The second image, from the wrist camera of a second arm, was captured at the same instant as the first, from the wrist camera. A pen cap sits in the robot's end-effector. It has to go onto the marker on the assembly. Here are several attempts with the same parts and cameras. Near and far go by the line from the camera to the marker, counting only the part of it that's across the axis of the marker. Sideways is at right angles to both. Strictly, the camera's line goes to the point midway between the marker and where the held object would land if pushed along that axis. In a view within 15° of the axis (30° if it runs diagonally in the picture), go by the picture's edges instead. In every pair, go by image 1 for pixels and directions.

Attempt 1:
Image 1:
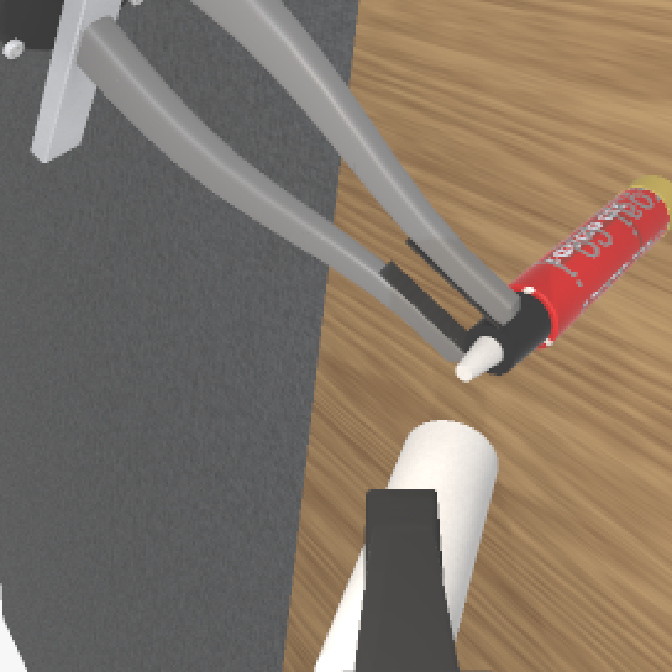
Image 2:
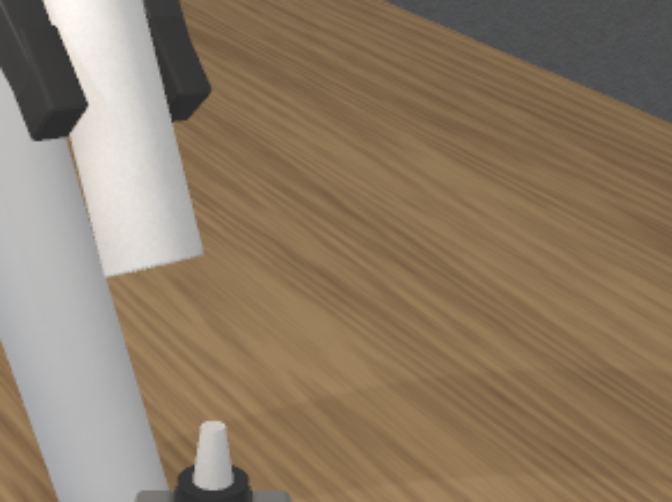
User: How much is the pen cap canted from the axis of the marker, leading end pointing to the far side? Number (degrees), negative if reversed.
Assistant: 13

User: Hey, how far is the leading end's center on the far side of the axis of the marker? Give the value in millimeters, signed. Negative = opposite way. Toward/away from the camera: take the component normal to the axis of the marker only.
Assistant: -10

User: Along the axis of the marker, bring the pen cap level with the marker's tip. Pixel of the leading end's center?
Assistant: (521, 387)

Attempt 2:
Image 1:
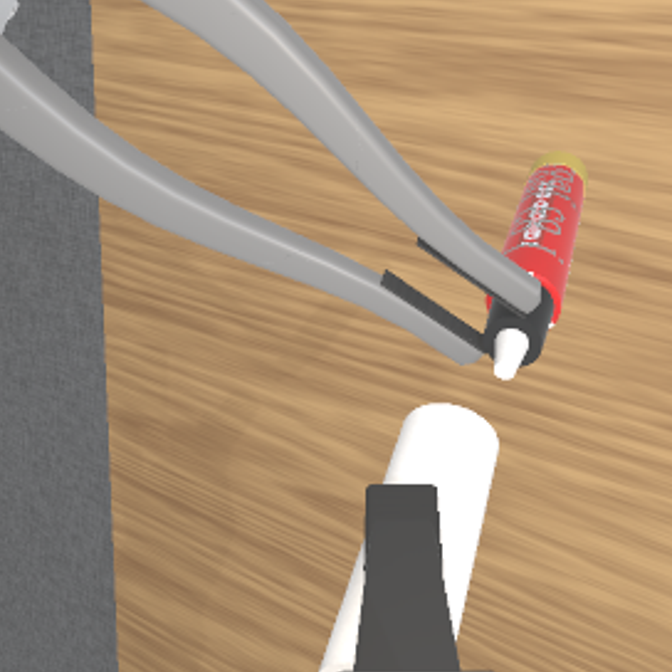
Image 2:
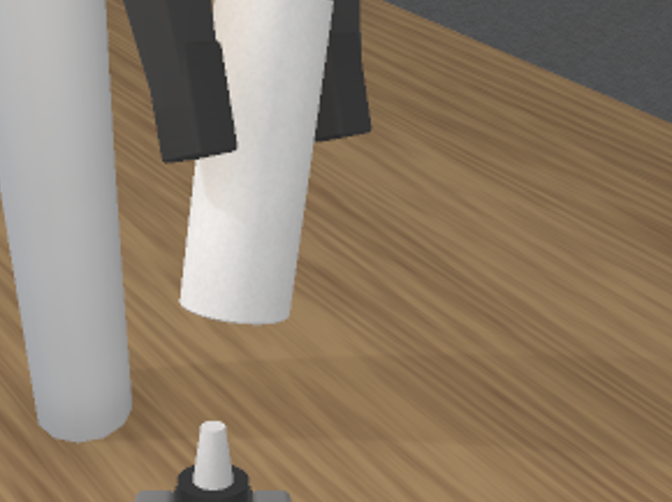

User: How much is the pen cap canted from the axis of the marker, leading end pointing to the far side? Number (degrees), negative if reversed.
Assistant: -8

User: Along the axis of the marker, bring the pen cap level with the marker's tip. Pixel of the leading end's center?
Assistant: (474, 365)

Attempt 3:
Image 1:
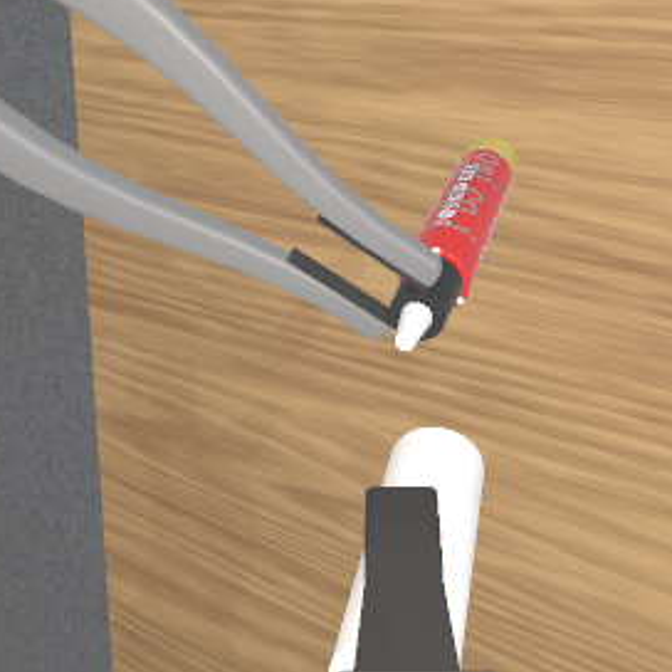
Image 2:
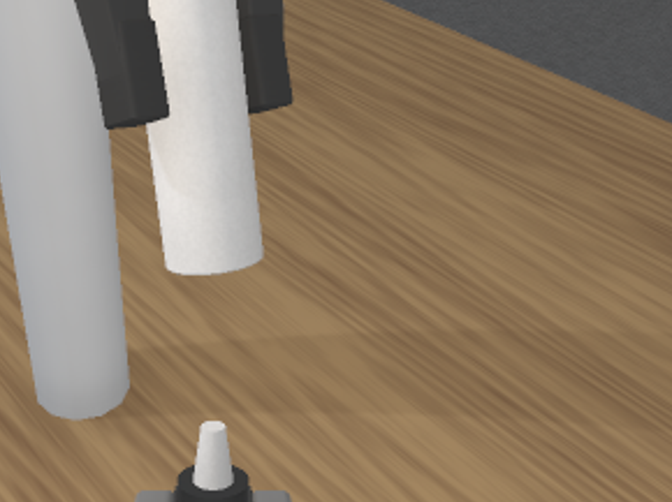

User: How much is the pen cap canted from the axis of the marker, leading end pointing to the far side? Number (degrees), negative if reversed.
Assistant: 6

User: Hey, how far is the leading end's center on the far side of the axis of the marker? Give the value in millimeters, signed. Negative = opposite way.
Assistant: 6

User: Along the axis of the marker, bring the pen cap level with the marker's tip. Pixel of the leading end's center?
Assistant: (463, 388)

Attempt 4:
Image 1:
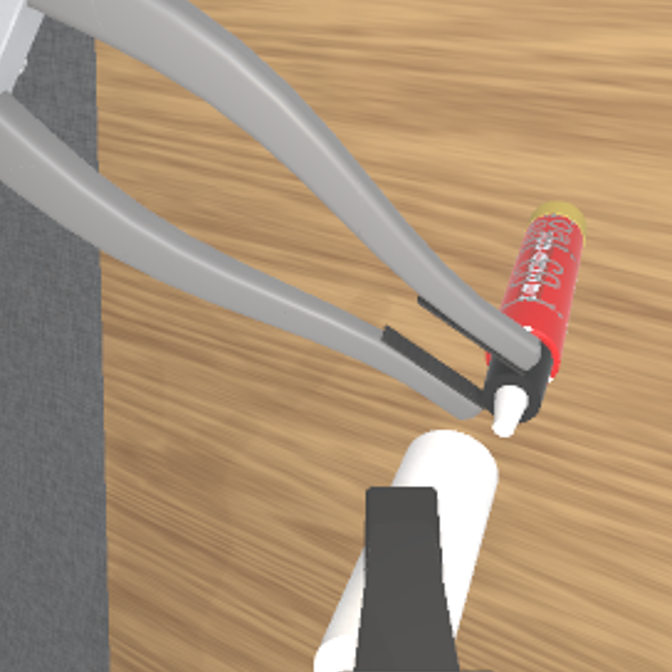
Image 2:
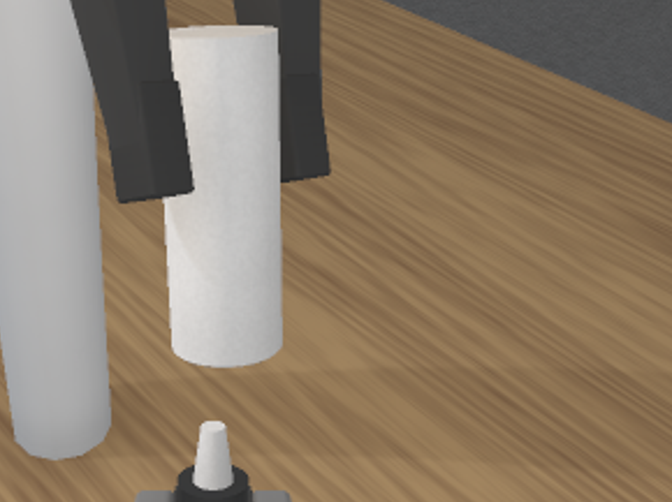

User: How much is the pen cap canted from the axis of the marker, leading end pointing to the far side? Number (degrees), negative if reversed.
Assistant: 3

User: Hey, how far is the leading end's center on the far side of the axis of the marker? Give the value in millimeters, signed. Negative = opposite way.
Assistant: -1

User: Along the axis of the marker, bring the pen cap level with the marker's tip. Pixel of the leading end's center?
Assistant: (469, 412)
